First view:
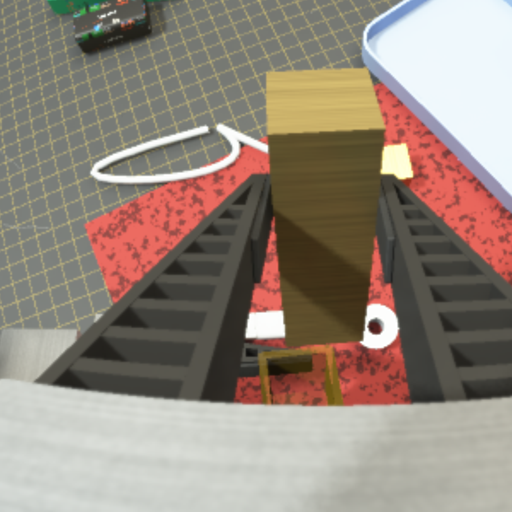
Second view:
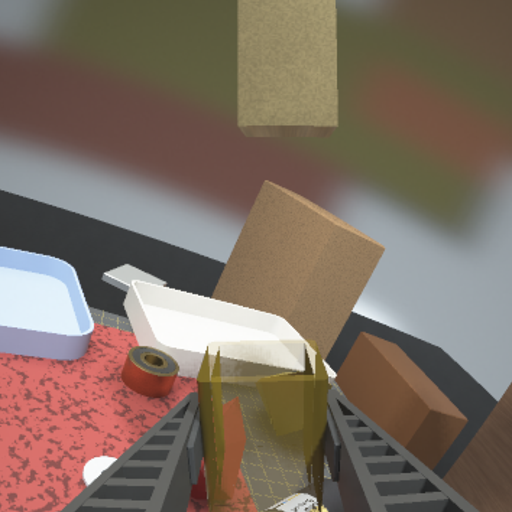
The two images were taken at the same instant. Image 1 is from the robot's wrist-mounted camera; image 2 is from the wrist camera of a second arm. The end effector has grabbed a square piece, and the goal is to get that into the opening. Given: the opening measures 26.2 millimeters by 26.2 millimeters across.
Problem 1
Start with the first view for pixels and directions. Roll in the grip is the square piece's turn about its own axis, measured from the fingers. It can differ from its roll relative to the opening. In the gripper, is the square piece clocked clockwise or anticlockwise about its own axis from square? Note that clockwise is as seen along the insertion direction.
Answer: anticlockwise
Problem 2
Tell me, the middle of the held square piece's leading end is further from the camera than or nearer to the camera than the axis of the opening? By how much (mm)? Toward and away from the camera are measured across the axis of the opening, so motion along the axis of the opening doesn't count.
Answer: 7.0 mm nearer
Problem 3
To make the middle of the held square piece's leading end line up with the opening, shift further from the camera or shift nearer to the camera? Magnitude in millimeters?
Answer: 7.0 mm further
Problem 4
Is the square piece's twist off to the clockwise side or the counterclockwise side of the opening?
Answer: clockwise
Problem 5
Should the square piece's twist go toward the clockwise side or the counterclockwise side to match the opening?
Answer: counterclockwise
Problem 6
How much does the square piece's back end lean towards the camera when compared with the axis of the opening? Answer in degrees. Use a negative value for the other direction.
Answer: +1
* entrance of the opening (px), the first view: (299, 381)
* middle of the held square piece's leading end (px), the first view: (321, 312)
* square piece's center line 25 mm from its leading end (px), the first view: (321, 265)
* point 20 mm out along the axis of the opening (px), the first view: (298, 358)
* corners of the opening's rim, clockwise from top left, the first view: (266, 358), (325, 352), (335, 404), (271, 411)
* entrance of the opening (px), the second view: (262, 358)
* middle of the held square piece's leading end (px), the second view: (287, 131)
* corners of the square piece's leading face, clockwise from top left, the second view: (237, 126), (337, 126), (328, 137), (246, 137)
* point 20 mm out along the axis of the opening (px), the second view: (261, 288)
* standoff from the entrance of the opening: 62.6 mm
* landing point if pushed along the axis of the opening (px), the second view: (288, 348)
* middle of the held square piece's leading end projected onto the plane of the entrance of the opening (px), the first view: (321, 395)
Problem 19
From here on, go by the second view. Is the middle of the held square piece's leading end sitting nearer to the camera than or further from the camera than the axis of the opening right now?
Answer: further
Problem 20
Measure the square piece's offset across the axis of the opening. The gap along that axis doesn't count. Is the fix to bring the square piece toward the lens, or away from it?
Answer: Toward the lens, 8.3 mm.
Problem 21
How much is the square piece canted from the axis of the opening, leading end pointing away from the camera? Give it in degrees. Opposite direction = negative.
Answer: 0
